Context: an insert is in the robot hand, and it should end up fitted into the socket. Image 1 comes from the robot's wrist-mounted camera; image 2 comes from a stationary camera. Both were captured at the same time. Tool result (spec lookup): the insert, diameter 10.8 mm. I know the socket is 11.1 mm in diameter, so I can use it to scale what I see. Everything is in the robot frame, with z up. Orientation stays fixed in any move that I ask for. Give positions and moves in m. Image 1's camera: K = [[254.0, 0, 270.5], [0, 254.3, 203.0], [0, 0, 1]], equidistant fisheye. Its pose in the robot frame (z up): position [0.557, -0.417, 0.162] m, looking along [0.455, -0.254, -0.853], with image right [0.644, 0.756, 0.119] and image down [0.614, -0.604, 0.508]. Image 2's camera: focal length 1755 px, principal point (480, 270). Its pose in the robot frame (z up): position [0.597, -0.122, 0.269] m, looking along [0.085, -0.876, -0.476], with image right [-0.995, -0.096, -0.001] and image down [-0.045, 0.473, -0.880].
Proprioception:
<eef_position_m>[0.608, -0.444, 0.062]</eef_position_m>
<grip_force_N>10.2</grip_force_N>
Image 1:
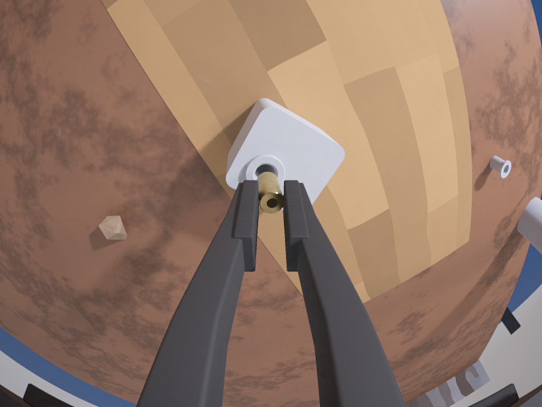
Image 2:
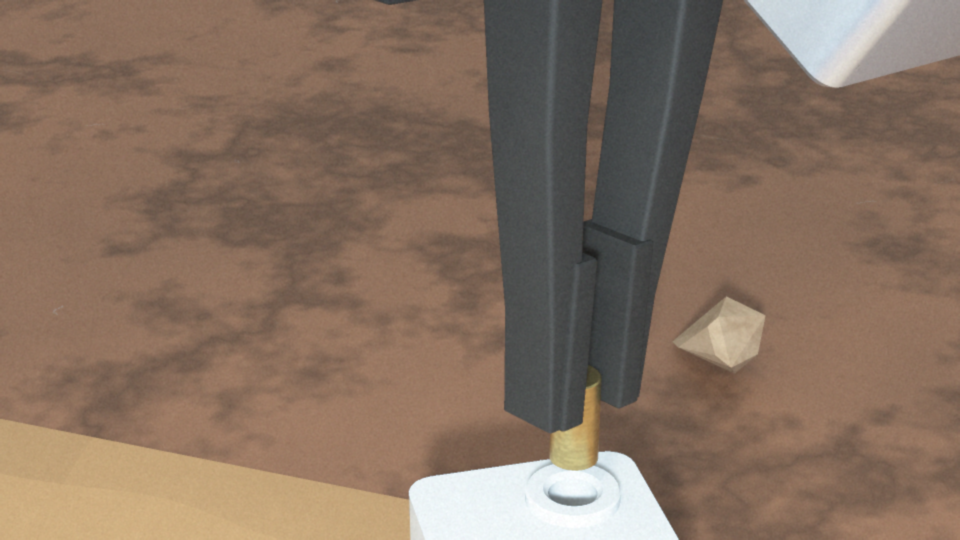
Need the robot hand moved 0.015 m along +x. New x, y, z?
[0.623, -0.444, 0.062]
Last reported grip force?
10.2 N
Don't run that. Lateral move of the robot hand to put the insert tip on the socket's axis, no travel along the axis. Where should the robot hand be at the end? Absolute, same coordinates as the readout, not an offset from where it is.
[0.608, -0.444, 0.062]
